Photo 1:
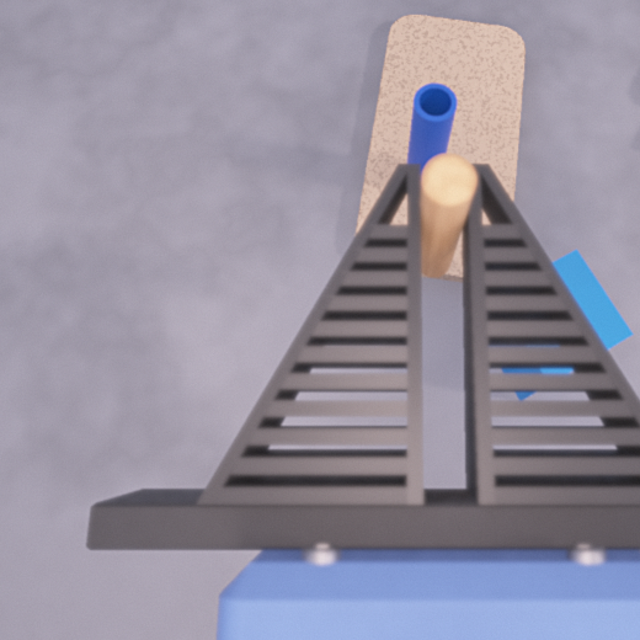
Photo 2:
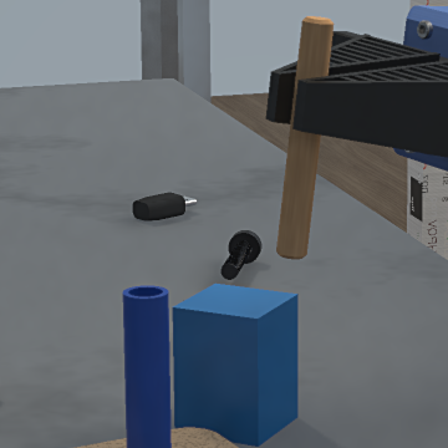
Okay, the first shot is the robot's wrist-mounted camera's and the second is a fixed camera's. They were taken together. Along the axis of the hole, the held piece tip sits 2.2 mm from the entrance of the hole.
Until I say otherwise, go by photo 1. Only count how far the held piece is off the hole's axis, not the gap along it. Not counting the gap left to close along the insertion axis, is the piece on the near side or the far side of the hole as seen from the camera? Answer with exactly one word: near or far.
near

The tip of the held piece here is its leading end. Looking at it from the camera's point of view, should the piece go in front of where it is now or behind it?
behind

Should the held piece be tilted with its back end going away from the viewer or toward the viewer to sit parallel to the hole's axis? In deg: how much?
Away, 6°

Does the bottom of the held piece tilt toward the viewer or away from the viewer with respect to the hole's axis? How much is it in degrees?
Away, 6°

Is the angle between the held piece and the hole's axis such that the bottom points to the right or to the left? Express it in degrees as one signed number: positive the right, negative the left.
1
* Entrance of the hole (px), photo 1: [435, 101]
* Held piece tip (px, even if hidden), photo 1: [433, 261]
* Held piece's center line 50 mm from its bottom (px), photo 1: [445, 196]
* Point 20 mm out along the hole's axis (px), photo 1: [443, 56]
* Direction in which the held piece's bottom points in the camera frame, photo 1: [0.00, 0.29, 0.96]
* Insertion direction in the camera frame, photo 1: [-0.05, 0.39, 0.92]
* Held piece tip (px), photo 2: [291, 256]
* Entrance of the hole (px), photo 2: [145, 291]
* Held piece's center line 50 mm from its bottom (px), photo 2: [313, 57]
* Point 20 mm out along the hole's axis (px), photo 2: [143, 210]
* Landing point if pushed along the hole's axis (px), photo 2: [291, 264]
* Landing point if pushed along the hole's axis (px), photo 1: [433, 264]

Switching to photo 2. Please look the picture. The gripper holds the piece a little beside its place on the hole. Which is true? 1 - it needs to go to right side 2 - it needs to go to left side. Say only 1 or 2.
2

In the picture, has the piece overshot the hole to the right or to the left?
It has overshot to the right.
